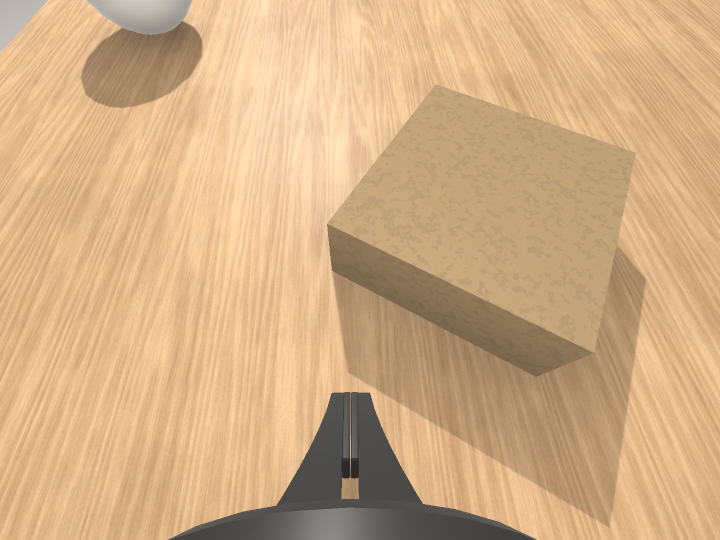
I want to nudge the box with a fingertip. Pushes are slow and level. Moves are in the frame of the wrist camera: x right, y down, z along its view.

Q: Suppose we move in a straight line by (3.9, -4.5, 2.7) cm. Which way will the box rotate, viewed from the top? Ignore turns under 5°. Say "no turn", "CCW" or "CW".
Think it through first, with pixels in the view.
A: The push goes from (350, 400) to (452, 257).
In the view, it goes mostly up.
The center of mass is at (479, 213). Projected to the push's height, it's at (477, 218).
The push's line passes through the center of mass.
Pushing up, through the center of mass, slides it with almost no turn.
Answer: no turn
